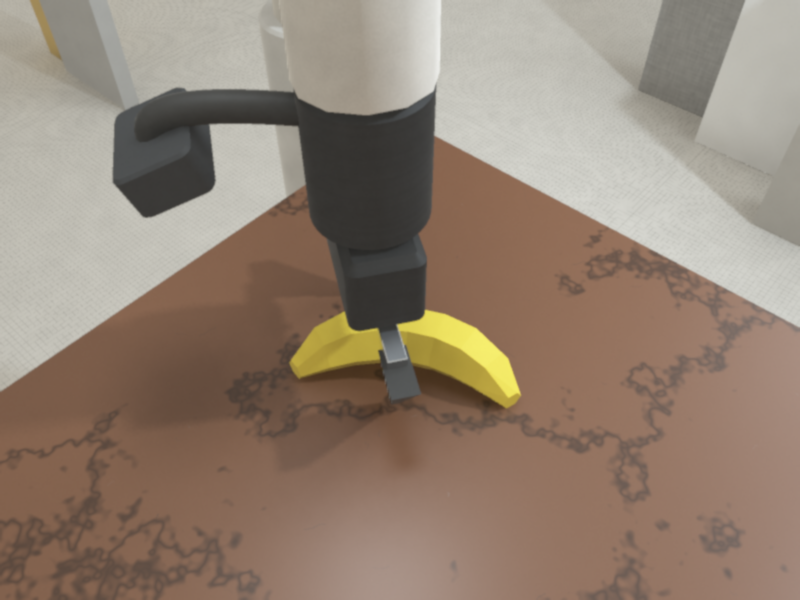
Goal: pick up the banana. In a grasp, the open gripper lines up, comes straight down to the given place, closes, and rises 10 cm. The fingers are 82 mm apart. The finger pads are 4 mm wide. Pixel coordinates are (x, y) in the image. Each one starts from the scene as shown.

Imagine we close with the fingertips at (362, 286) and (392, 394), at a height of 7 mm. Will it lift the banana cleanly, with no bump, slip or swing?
Yes.

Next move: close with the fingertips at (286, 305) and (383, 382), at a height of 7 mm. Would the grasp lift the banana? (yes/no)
yes

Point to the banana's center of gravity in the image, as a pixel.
(407, 345)
